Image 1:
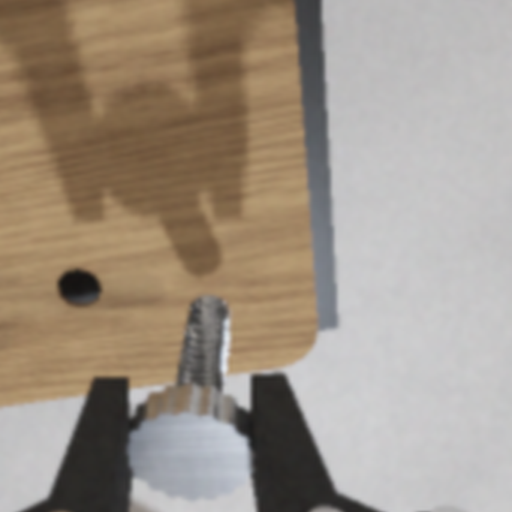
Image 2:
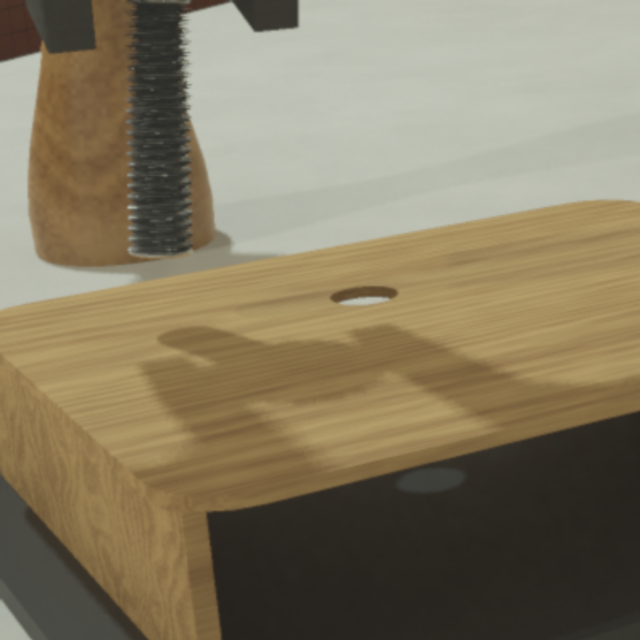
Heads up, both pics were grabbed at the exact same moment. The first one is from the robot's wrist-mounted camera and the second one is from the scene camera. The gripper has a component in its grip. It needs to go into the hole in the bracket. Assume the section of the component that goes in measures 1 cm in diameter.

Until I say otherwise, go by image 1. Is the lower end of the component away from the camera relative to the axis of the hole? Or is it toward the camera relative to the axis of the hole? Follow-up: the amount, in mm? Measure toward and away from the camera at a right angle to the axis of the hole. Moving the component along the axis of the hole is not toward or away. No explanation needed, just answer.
3.7 mm toward

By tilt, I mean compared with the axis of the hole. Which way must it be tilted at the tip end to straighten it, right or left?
left

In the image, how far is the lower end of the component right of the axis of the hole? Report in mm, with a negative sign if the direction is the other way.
+31.2

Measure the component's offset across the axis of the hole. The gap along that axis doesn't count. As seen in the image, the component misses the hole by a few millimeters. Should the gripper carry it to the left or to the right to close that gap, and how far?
To the left, 31.2 mm

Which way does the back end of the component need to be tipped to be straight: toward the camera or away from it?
The back end needs to be tipped toward the camera.

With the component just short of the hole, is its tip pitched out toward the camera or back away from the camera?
Out toward the camera
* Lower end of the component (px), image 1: [209, 311]
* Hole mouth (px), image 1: [79, 288]
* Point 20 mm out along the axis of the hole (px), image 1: [69, 335]
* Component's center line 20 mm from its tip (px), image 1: [201, 367]
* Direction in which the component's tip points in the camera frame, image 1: [0.11, -0.64, 0.76]
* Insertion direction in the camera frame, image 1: [0.00, -0.60, 0.80]
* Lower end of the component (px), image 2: [161, 253]
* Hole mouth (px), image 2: [364, 295]
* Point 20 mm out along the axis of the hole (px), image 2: [353, 172]
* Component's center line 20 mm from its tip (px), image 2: [159, 121]
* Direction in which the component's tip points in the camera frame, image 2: [-0.03, 0.97, 0.24]
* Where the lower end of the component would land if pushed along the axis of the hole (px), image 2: [169, 325]
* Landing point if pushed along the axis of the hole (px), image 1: [207, 285]

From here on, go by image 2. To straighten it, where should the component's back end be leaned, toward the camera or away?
It should be leaned toward the camera.

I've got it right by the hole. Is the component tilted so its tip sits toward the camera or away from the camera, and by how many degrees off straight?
Tip toward the camera, 4.5°
